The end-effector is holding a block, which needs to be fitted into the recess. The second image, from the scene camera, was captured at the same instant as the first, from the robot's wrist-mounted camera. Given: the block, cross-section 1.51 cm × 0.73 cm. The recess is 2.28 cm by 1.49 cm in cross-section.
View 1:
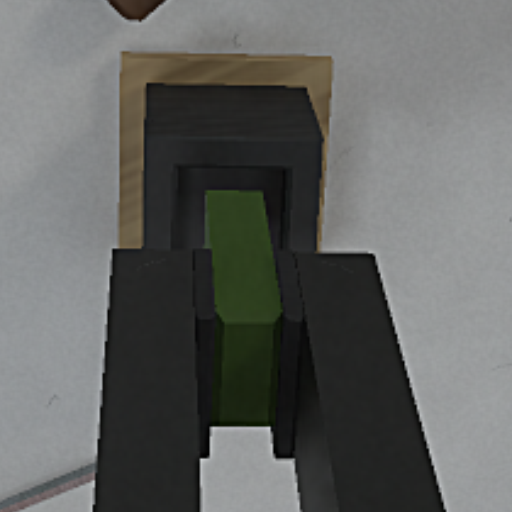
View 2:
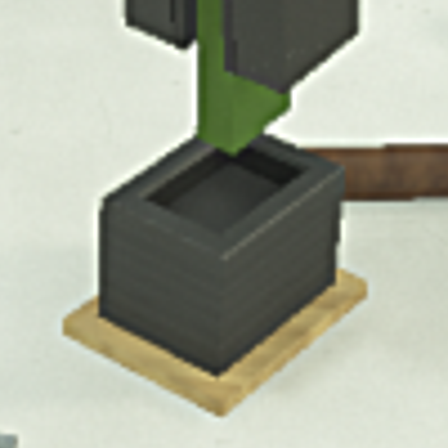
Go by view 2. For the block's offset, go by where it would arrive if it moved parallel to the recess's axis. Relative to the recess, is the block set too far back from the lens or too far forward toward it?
Too far back from the lens, 3.9 mm.

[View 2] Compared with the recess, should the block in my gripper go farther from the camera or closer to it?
It should go closer to the camera.

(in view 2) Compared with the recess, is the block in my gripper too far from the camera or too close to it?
It's too far from the camera.

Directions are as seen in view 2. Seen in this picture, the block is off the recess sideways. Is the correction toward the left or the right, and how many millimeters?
Toward the left, 2.4 mm
